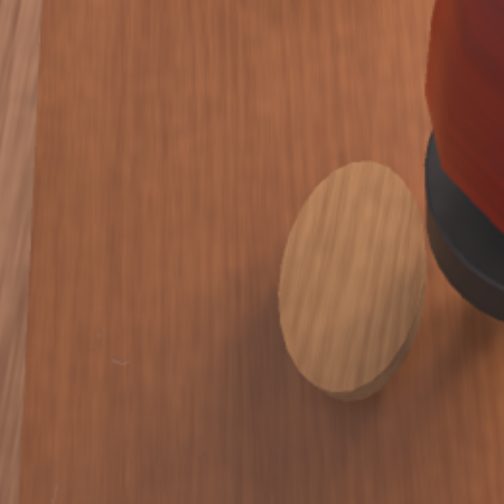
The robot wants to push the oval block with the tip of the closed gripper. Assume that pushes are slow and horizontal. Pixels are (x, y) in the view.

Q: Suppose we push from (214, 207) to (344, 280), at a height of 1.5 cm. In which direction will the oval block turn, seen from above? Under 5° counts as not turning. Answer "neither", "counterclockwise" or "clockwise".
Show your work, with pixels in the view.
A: In the view, it goes mostly right.
The center of mass is at (357, 284).
The push's line passes through the center of mass.
Pushing right, through the center of mass, slides it with almost no turn.
Answer: neither
